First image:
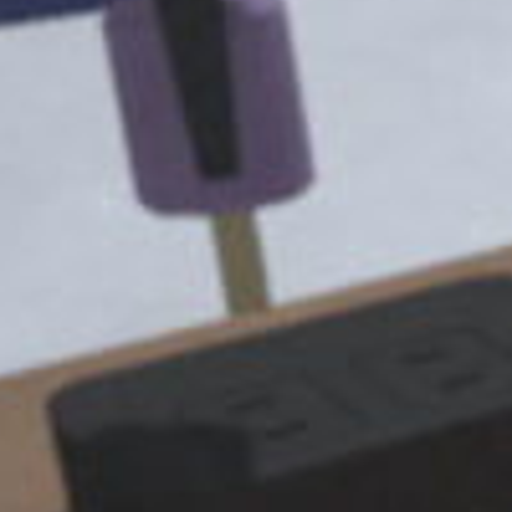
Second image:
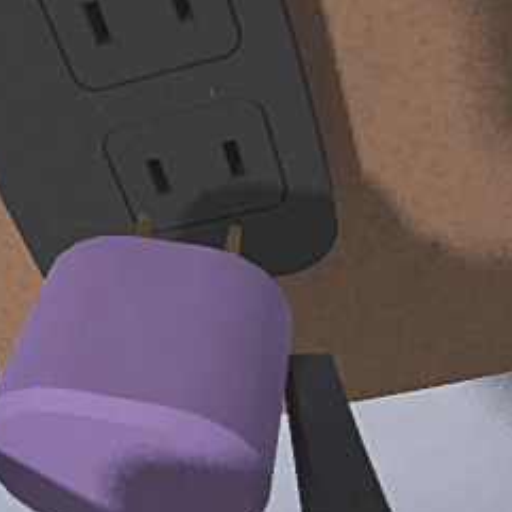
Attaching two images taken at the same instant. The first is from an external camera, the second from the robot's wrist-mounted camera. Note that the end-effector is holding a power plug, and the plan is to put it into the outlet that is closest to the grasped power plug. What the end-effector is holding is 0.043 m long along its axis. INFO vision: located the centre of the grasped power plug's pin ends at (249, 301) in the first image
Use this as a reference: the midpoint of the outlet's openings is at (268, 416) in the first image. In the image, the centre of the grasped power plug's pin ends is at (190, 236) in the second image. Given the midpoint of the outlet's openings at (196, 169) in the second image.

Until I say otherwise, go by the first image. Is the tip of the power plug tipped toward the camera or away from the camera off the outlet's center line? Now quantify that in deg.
Toward, 7°
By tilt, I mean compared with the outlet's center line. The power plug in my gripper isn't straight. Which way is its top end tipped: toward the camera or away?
Away from the camera.
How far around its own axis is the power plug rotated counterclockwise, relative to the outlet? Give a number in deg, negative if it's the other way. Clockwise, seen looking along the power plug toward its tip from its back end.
-19
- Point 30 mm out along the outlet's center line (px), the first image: (233, 223)
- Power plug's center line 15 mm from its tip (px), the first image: (229, 198)
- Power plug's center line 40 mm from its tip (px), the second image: (123, 462)
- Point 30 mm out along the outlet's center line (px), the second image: (185, 292)
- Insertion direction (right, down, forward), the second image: [0.10, -0.62, 0.78]
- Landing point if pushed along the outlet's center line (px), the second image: (196, 168)
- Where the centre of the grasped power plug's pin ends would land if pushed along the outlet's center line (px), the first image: (270, 416)
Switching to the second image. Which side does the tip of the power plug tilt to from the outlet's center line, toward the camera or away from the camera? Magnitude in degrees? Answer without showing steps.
Toward, 1°
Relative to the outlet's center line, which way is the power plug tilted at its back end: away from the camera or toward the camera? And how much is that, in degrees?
Away, 1°
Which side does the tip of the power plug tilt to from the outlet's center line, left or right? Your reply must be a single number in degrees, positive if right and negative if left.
+7
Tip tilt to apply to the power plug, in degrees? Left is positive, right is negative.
+7°
